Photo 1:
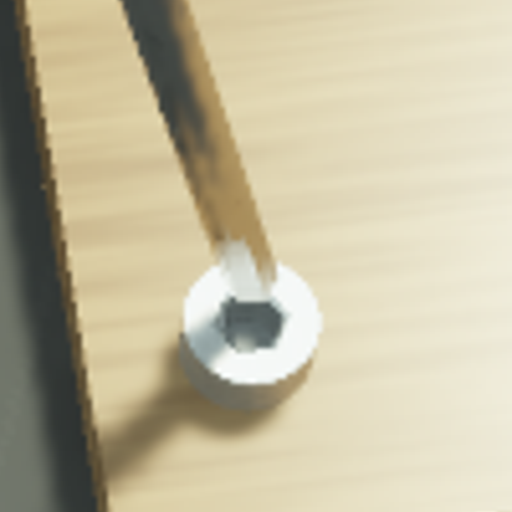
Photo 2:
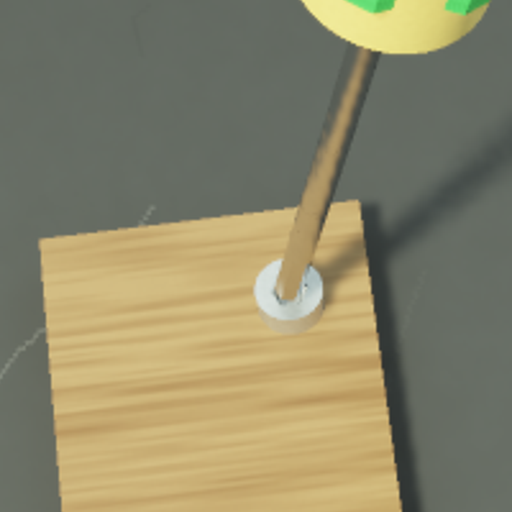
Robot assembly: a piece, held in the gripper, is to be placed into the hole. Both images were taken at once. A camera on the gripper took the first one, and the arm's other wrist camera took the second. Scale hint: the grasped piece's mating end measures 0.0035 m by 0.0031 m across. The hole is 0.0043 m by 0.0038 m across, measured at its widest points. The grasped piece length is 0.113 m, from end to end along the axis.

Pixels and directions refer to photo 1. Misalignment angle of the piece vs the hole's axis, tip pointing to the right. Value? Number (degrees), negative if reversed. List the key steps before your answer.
Tip at x=252, y=280
30 mm back along its center line: x=178, y=69
If it were straight, that would be at x=292, y=49
The difference has a component of 109.4 px to the left
At about 17.7 px/mm, that's 109.4 / 17.7 = 6.2 mm
Its rear end leans asin(6.2 / 30) = 12° that way, so its tip points to the right
Answer: 12
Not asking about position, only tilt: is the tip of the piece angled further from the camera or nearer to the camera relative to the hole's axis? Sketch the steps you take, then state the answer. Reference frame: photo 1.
Tip at x=252, y=280
30 mm back along its center line: x=178, y=69
If it were straight, that would be at x=292, y=49
The difference has a component of 32.0 px nearer to the camera
At about 15.77 px/mm, that's 32.0 / 15.77 = 2.0 mm
Its rear end leans asin(2.0 / 30) = 4° that way, so its tip points further from the camera
Answer: further
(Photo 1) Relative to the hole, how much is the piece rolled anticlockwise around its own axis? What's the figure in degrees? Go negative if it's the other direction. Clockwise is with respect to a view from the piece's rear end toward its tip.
-8
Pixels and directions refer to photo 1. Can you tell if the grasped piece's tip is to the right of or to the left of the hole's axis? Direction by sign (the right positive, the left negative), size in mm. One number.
-0.4
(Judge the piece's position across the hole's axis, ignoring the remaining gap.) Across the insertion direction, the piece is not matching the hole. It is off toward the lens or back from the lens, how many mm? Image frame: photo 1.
Back from the lens, 1.4 mm.
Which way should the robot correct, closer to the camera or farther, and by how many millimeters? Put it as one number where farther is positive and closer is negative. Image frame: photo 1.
-1.4 mm
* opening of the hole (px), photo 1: x=251, y=320
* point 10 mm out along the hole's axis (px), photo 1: x=264, y=250
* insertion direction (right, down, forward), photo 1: [0.00, 0.32, 0.95]
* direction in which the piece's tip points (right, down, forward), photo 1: [0.21, 0.29, 0.93]
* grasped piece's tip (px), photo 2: x=288, y=289
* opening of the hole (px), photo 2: x=288, y=289
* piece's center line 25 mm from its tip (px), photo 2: x=319, y=191
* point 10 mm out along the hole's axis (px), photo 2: x=282, y=253
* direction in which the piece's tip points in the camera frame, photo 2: [-0.21, 0.35, 0.91]
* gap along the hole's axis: 2.7 mm
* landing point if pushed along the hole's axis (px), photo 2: x=289, y=299
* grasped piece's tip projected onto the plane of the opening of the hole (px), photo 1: x=248, y=299
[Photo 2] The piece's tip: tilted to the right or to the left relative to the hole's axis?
left
